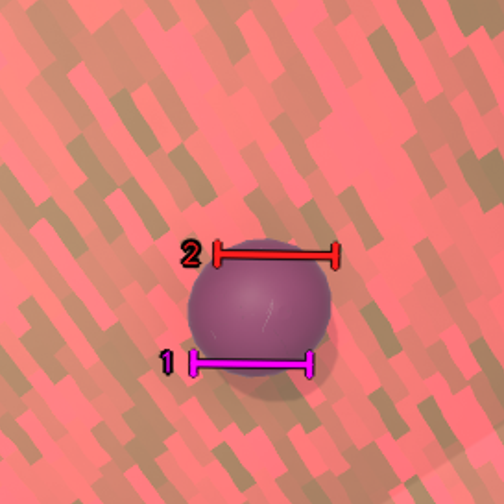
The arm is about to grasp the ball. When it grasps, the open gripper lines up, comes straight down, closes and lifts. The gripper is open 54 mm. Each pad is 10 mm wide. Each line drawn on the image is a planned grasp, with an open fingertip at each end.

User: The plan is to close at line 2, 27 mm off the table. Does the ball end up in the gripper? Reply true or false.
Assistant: false
